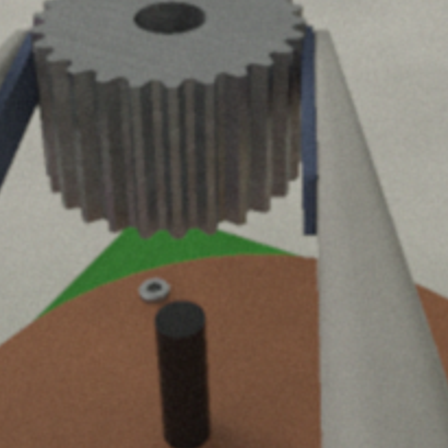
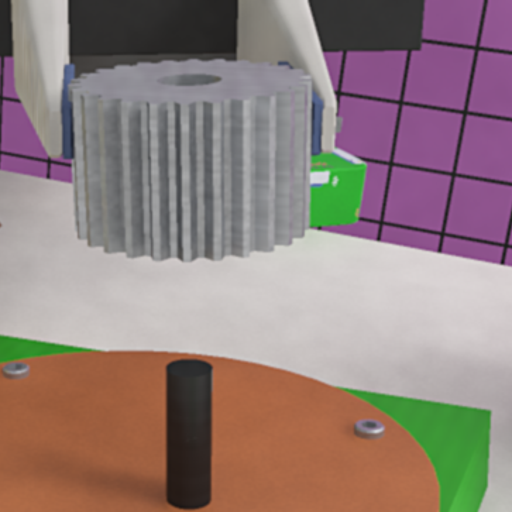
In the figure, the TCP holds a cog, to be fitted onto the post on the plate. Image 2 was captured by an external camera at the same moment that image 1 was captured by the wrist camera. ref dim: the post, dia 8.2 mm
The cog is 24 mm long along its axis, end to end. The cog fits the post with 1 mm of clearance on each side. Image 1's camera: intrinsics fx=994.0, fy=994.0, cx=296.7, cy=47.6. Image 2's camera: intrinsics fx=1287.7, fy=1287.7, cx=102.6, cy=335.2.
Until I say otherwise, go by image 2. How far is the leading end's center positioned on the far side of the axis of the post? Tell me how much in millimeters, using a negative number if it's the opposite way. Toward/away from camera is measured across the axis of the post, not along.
-5.1
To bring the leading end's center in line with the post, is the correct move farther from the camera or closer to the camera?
Farther
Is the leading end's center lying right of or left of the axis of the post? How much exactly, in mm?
Right, 0.3 mm
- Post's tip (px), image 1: [180, 318]
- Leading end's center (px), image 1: [175, 158]
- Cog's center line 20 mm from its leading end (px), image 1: [171, 41]
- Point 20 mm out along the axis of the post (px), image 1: [173, 218]
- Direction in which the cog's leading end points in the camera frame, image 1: [-0.03, 0.88, 0.48]
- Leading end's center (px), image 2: [191, 225]
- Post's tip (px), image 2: [189, 367]
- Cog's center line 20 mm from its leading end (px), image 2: [189, 103]
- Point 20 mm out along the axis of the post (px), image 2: [189, 258]
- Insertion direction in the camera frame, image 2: [0.02, 0.93, 0.37]
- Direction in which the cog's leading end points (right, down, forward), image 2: [0.04, 0.93, 0.37]
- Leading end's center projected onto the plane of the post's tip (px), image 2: [190, 379]
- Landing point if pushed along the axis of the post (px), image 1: [183, 296]
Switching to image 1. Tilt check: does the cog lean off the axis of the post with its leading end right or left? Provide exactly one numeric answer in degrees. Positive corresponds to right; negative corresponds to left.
-1
